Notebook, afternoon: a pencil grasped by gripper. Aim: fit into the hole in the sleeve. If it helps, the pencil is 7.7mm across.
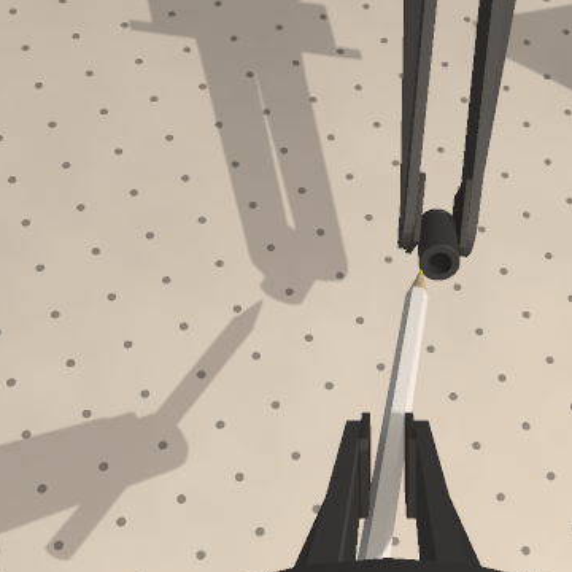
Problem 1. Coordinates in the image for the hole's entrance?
(439, 263)
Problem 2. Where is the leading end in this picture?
(421, 270)
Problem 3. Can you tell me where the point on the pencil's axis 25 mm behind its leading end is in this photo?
(413, 315)
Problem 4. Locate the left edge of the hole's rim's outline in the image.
(427, 265)
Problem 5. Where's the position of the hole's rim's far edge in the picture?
(440, 274)
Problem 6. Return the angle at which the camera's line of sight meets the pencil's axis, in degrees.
35 deg
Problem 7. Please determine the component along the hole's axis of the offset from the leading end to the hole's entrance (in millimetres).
4.5 mm
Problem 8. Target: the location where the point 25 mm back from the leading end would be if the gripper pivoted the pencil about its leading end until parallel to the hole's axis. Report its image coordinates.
(424, 315)
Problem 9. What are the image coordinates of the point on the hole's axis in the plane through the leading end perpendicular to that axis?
(440, 271)
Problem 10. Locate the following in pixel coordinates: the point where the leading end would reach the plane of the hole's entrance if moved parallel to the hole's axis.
(420, 263)
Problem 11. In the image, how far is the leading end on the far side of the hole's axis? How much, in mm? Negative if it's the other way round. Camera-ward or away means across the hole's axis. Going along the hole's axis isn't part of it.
-0.9
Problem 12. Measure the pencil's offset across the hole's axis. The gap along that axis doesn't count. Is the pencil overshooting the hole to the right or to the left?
left
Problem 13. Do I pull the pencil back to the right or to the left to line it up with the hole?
right
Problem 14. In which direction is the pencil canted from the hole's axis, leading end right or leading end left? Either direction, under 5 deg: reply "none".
Right
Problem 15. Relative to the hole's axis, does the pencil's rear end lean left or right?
Left
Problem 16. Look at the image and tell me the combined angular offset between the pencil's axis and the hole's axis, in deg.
8 deg
